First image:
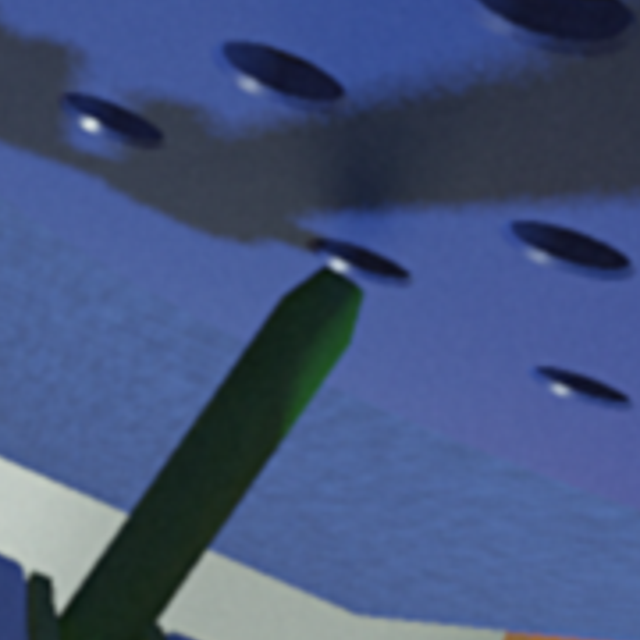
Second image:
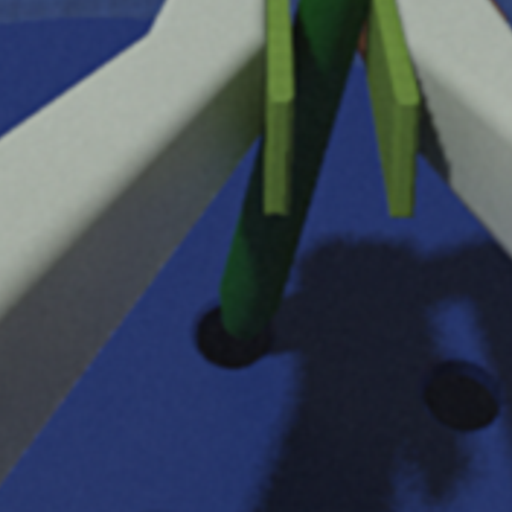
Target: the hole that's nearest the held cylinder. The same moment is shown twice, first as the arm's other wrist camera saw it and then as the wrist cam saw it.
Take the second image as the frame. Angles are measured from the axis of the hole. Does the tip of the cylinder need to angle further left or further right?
Further right
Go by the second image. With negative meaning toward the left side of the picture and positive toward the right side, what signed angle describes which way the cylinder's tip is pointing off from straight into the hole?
-11°
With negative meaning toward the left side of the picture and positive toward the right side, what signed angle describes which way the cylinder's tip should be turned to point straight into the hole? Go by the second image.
+11°
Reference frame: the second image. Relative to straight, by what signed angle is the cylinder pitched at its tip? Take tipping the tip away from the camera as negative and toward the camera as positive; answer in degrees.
+7°
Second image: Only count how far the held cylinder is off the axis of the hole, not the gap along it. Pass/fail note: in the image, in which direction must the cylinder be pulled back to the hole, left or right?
Left
